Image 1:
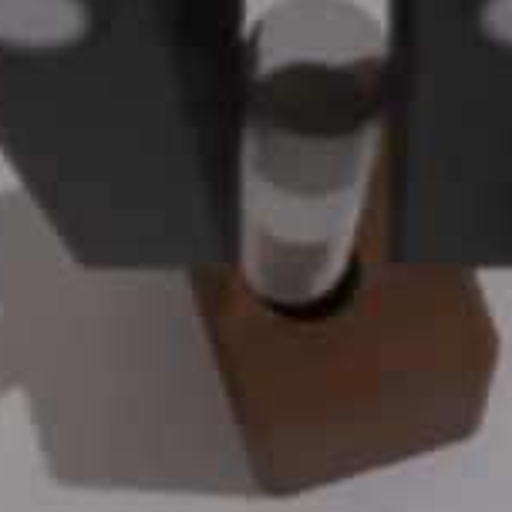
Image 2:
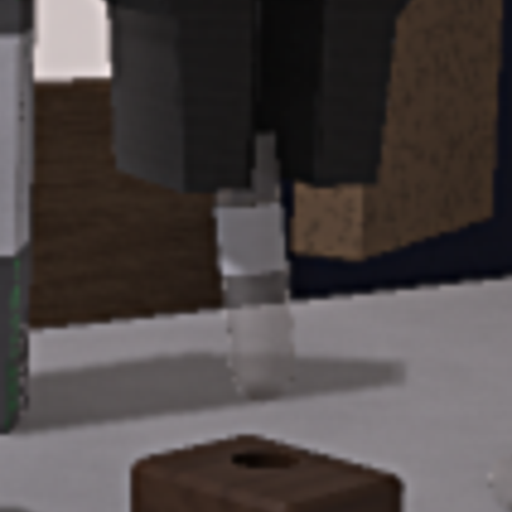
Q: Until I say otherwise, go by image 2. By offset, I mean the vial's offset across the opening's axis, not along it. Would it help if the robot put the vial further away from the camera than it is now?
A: No
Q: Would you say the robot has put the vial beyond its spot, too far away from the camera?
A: Yes
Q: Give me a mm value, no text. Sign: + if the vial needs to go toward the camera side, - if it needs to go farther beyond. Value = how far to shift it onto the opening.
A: 2.6
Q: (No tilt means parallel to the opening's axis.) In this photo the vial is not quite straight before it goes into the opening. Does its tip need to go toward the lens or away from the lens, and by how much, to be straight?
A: Away from the lens, 2°
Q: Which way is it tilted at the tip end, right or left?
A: right
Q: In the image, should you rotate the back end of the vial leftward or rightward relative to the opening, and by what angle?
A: Rightward, 7°
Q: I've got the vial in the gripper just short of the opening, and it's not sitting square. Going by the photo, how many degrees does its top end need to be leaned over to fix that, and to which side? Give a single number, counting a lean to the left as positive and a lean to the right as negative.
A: -7°
